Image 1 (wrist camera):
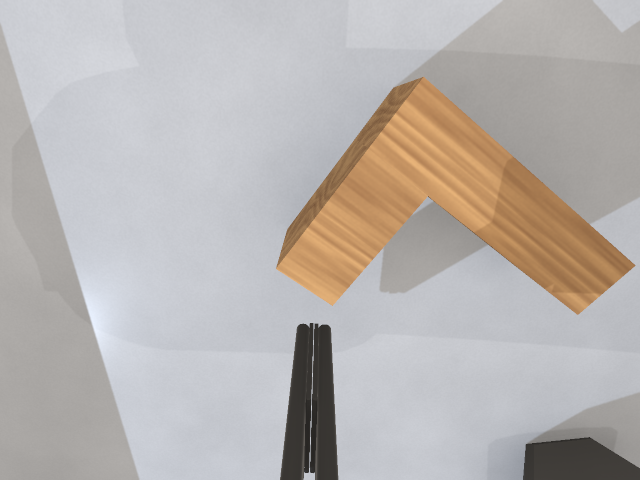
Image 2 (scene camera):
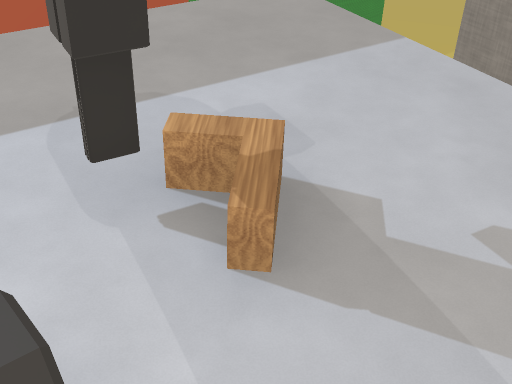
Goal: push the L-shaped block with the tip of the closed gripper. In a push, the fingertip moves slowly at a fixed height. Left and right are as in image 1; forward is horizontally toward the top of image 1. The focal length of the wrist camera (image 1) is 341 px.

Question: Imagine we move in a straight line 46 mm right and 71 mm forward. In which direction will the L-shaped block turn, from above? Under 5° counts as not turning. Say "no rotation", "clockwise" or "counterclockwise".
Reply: clockwise

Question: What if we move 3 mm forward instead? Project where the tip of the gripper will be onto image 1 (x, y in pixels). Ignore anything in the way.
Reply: (313, 345)

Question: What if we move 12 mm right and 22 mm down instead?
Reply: (345, 316)
